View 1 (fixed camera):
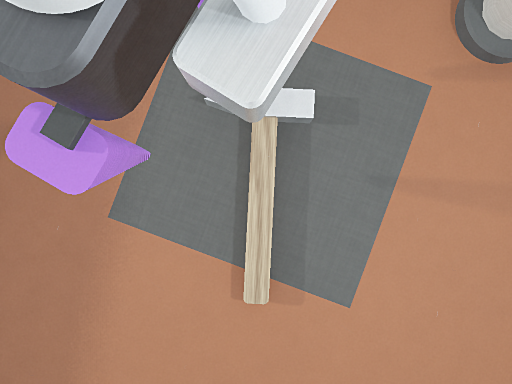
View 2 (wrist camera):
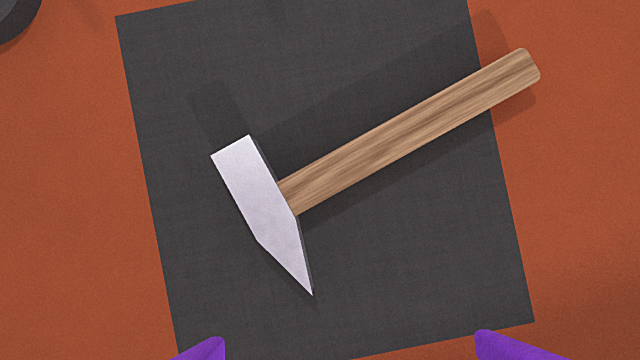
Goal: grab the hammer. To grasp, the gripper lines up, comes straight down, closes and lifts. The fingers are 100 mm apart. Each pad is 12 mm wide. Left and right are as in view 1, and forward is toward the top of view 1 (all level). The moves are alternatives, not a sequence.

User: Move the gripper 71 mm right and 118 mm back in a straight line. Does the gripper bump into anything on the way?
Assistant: No.

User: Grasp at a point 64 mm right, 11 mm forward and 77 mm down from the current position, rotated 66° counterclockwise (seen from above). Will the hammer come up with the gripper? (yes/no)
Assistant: no

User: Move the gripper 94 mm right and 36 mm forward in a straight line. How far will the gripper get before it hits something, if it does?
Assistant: All the way

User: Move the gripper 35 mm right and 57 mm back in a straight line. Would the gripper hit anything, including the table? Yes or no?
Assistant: No
